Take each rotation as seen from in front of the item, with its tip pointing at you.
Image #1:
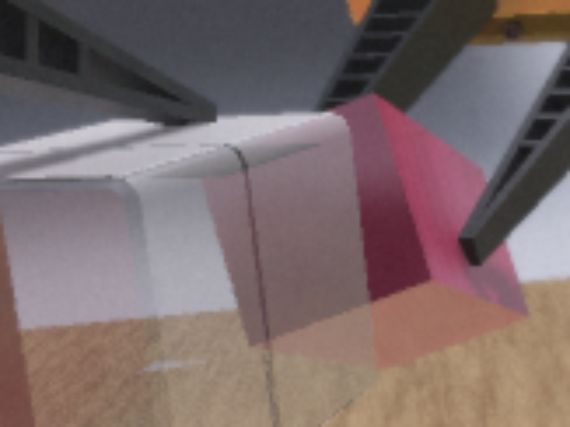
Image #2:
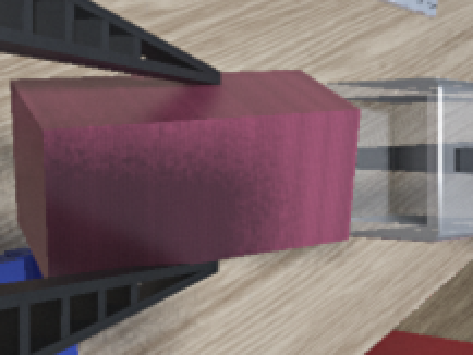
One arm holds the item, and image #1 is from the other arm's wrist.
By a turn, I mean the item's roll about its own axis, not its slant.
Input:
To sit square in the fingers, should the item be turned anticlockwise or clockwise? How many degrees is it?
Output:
21 deg clockwise

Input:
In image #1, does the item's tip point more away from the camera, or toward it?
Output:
Toward
